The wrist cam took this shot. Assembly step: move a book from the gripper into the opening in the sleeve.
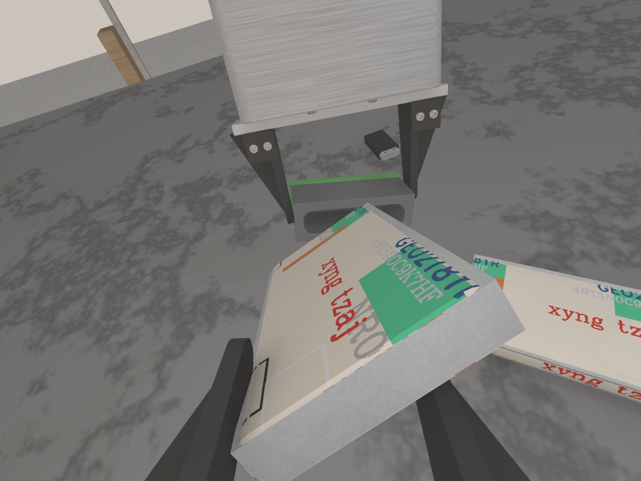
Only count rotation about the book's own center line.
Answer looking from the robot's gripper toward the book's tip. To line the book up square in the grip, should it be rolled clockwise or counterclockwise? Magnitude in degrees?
33.5° clockwise
